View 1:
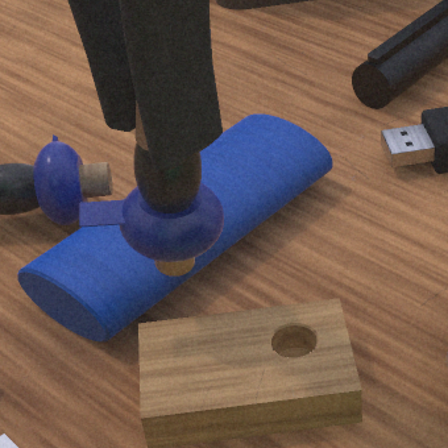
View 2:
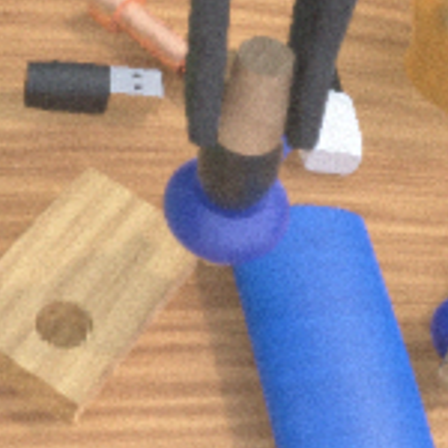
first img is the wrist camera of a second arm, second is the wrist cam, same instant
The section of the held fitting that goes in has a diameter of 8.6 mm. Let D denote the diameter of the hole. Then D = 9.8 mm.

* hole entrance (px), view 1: [293, 339]
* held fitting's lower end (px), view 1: [174, 262]
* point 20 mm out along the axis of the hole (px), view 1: [288, 267]
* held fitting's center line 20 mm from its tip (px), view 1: [169, 190]
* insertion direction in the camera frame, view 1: [0.07, 0.70, 0.71]
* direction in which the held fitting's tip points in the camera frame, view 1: [-0.02, 0.64, 0.77]
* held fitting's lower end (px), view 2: [215, 248]
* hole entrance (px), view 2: [62, 322]
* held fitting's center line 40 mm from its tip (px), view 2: [255, 97]
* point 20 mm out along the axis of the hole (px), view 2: [78, 262]
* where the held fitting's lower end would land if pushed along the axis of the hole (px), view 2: [197, 285]
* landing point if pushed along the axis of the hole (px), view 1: [182, 306]
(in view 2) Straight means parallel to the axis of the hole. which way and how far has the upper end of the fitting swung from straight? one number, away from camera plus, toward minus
-3°
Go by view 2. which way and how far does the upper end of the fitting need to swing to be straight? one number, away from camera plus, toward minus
+3°
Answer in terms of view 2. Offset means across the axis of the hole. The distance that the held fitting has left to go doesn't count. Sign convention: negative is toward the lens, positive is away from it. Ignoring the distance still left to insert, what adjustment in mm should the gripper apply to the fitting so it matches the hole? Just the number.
-18.3
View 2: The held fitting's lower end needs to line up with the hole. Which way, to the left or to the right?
left
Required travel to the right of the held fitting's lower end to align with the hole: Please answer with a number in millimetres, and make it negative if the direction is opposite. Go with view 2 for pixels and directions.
-20.8
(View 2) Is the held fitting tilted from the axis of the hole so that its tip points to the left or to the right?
right
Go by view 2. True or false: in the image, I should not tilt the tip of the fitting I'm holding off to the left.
False
